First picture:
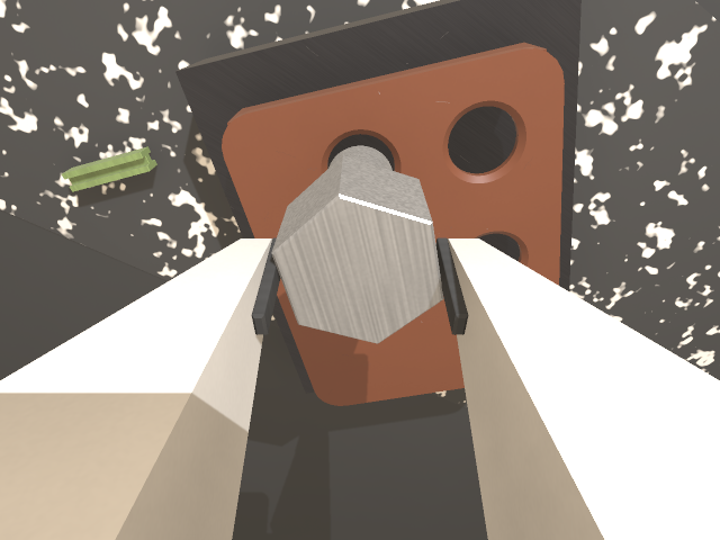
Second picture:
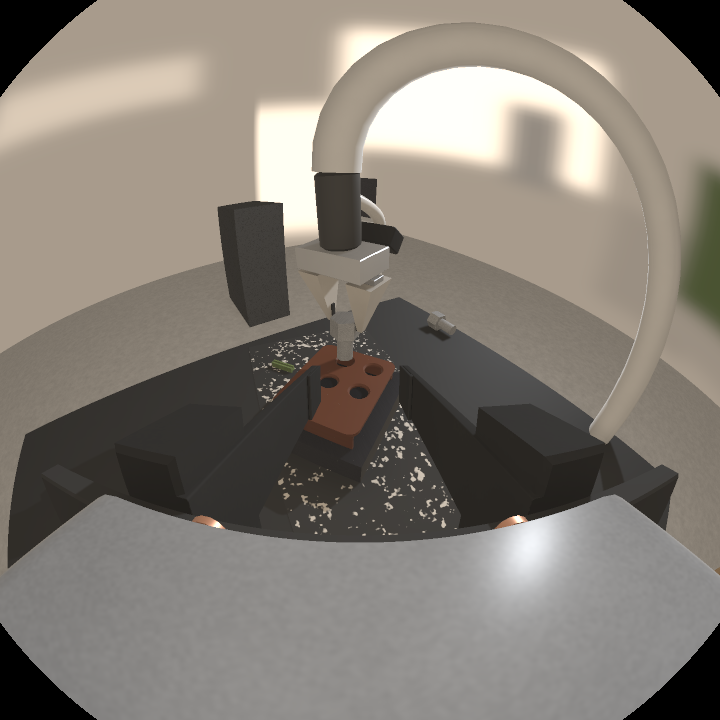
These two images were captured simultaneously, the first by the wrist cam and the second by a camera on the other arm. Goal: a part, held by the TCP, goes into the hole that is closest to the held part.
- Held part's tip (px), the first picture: (360, 178)
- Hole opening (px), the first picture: (361, 170)
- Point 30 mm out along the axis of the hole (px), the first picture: (361, 210)
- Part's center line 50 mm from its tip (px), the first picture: (360, 266)
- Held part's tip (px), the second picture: (344, 356)
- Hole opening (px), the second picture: (345, 360)
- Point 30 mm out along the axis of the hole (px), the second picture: (345, 340)
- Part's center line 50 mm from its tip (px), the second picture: (345, 320)
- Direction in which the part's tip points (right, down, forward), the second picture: [-0.04, 0.80, 0.60]
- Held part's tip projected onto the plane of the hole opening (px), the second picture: (344, 360)
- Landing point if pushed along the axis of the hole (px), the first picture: (360, 171)
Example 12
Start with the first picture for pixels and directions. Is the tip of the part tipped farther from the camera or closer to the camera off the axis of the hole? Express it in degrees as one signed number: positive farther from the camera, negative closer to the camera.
0
